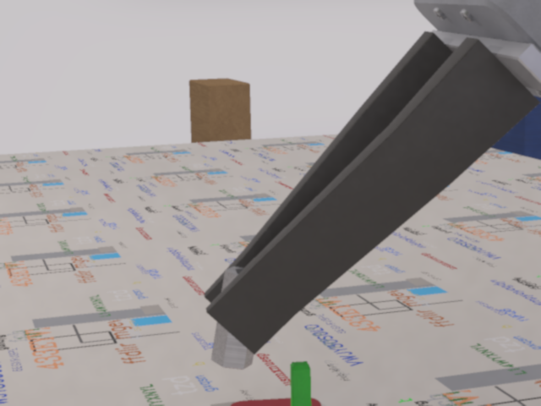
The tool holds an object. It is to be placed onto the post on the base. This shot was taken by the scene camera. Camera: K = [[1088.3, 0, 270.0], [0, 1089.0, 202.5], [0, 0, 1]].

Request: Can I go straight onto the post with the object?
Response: Not yet. Tilt the object's tail end 10° left, pivoting on its leading end. Move the object 23.2 mm right and 1.4 mm farther from the camera. Then push it straight on.
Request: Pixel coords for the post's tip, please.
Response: [300, 363]
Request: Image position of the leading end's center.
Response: [231, 362]
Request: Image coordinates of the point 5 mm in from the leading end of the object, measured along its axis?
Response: [233, 348]
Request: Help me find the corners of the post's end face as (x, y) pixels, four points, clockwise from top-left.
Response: [291, 361], [306, 360], [308, 365], [293, 366]
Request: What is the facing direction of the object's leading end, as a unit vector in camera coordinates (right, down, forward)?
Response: [-0.16, 0.97, 0.17]
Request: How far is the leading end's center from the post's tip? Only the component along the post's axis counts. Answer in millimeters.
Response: 1.4 mm
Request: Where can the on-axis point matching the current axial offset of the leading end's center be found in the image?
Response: [300, 359]
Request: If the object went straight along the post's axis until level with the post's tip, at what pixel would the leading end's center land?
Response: [231, 366]
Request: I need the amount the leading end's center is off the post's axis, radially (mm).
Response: 23.3 mm
